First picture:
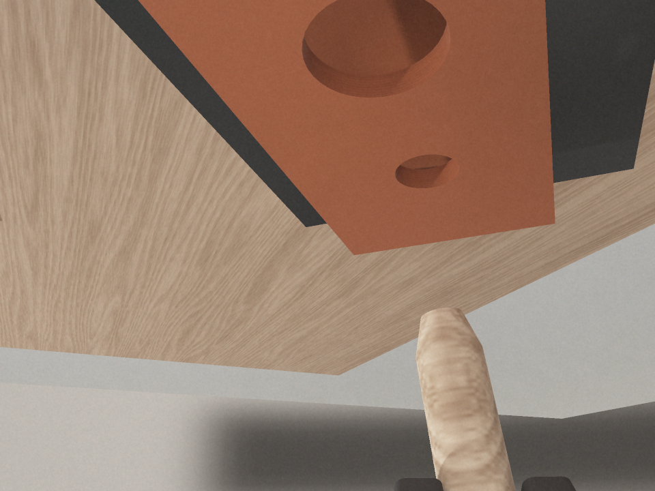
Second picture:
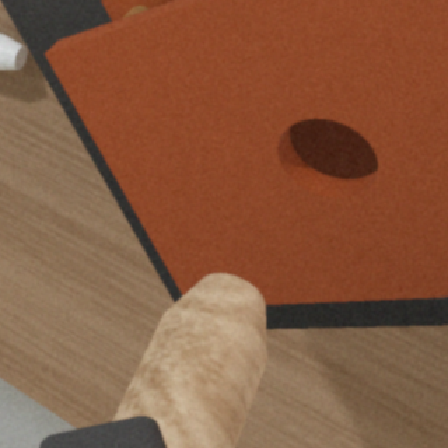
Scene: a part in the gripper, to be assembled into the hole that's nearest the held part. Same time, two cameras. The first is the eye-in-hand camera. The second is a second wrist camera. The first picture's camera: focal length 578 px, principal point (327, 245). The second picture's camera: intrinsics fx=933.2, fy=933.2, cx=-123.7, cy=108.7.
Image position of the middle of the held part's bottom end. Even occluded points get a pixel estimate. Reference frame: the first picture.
(441, 315)

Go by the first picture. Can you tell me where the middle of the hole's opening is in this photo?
(426, 172)

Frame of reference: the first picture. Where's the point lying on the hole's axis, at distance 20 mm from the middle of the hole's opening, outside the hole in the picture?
(435, 264)

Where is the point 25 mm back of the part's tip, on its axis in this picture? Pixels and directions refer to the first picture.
(470, 460)

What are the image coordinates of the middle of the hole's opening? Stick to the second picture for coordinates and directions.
(326, 158)

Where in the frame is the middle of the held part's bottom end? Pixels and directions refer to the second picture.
(231, 297)

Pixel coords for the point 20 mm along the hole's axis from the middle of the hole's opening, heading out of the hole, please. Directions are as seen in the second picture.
(274, 247)

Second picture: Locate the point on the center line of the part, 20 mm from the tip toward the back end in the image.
(173, 433)

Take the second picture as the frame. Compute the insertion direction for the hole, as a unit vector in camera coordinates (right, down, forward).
[0.61, -0.51, 0.60]

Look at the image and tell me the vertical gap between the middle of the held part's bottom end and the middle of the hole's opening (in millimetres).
29.5 mm

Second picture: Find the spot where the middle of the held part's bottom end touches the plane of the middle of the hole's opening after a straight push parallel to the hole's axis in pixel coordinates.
(313, 160)

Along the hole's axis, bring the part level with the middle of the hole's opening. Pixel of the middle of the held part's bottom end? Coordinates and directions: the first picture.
(428, 176)

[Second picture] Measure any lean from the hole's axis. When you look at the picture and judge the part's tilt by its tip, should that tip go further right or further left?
The tip should go further right.

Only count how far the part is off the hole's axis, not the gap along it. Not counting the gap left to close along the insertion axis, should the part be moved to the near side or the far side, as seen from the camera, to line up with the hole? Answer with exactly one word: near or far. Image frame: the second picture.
near

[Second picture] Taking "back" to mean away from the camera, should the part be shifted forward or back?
forward

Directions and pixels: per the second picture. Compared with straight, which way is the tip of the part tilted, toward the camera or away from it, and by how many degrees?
Toward the camera, 3°

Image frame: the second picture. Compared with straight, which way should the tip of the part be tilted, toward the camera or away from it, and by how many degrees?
Away from the camera, 3°

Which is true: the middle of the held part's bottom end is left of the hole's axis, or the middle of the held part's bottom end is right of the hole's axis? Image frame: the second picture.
left

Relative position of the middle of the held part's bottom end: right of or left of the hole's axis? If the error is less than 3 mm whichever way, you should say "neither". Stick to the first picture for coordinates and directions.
neither

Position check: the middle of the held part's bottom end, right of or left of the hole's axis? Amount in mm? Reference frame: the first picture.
right, 0.2 mm
